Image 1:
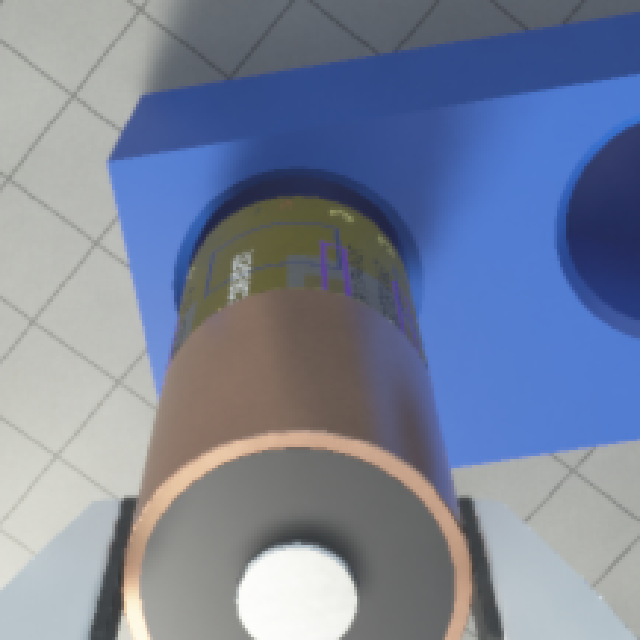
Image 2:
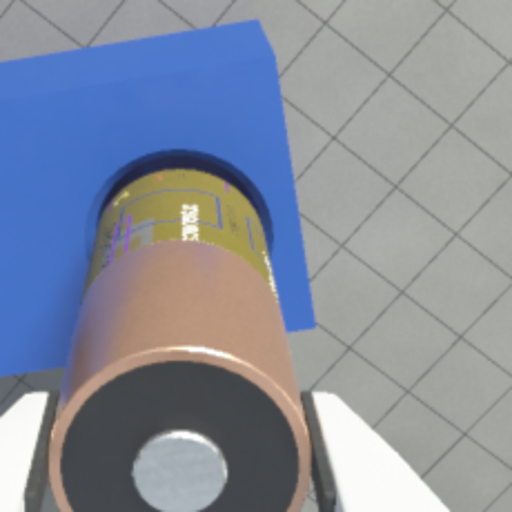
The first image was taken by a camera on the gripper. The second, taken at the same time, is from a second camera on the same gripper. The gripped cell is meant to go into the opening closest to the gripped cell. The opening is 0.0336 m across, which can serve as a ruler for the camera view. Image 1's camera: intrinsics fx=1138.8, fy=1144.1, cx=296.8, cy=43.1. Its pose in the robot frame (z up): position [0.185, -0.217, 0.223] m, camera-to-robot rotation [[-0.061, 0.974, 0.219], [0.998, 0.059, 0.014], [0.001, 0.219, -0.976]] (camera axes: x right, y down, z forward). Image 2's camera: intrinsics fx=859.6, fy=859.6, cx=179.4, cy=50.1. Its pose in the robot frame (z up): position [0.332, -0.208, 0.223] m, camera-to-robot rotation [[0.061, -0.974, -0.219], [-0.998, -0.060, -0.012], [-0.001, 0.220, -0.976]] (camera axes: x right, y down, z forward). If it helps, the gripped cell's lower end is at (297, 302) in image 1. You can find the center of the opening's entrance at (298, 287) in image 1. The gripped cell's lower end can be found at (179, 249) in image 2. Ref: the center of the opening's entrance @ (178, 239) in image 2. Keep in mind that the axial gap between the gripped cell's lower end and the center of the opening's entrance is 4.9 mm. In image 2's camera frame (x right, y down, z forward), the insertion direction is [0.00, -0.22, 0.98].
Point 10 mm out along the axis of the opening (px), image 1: (298, 317)
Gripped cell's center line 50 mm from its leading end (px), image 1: (297, 518)
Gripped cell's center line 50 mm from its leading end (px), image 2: (179, 412)
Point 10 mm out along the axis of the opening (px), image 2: (178, 262)
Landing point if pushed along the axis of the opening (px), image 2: (179, 238)
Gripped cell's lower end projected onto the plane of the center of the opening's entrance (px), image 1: (297, 288)
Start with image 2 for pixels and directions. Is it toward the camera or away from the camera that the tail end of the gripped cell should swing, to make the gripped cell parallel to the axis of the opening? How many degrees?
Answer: 0°
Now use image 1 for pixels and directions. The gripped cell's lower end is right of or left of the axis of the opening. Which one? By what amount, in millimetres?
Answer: Left, 0.2 mm
